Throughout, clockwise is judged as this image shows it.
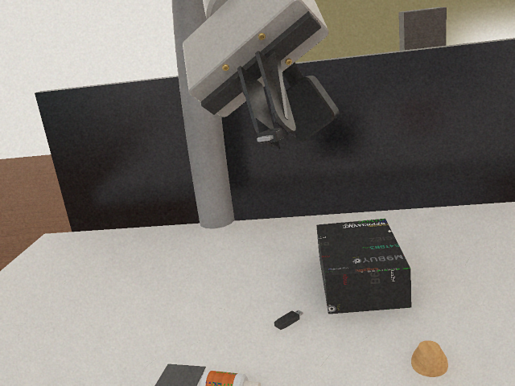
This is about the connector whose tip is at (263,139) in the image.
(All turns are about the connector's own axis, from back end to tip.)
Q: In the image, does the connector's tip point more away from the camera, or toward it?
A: Toward
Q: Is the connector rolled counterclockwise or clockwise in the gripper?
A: Clockwise
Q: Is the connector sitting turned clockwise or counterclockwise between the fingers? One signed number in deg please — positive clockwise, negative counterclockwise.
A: 27.6
